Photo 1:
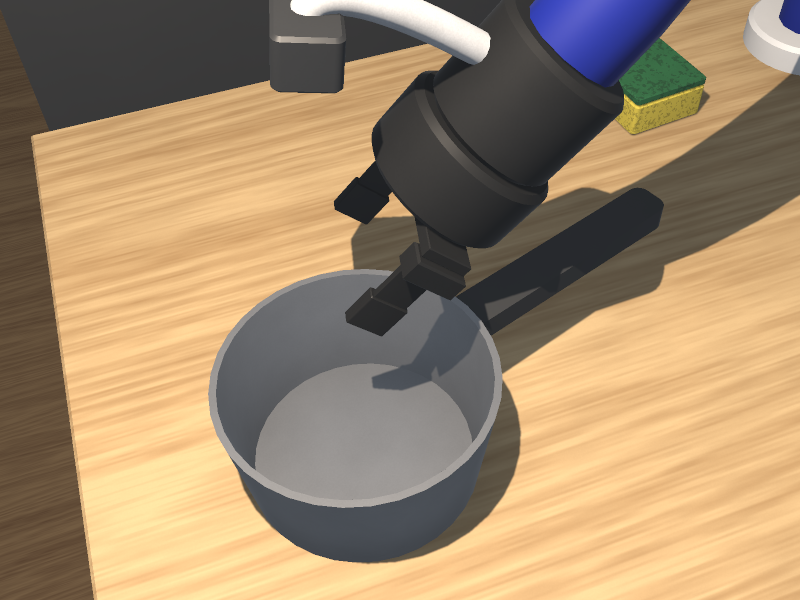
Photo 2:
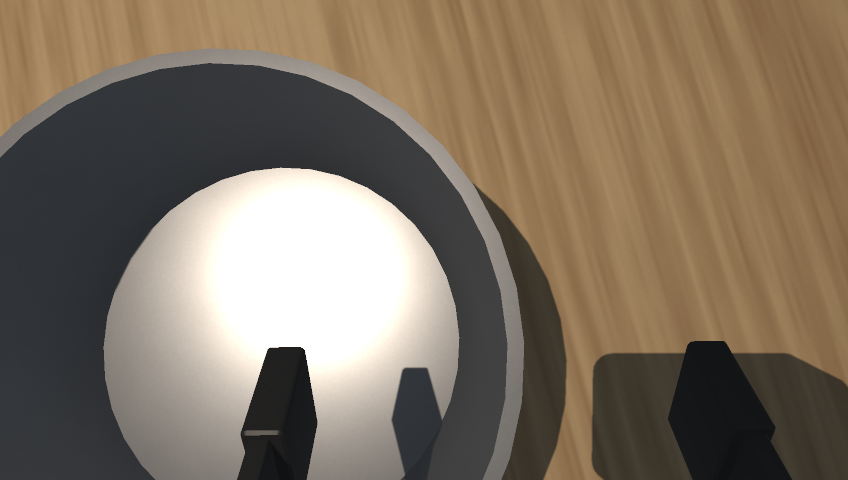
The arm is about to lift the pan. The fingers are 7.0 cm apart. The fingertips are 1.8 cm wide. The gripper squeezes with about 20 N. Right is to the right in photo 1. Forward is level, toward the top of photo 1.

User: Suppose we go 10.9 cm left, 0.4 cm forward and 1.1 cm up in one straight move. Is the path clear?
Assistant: Yes.
